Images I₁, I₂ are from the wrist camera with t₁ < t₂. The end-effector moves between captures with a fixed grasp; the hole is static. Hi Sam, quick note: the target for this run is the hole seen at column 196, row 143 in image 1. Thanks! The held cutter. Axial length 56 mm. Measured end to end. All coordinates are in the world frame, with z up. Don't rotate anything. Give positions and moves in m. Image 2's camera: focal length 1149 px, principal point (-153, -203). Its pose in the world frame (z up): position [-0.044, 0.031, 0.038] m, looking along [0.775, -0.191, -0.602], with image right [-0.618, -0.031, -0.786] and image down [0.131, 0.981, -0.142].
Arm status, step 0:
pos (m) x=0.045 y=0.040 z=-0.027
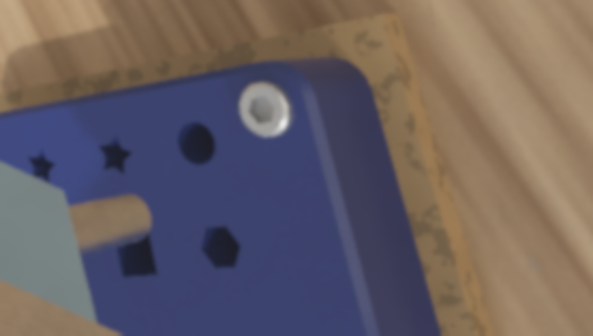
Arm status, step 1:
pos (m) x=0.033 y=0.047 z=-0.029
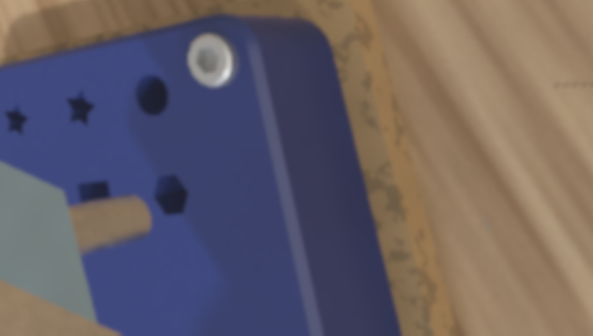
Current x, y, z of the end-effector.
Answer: x=0.033 y=0.047 z=-0.029

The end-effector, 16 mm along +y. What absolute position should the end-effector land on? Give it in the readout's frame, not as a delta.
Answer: x=0.033 y=0.063 z=-0.029
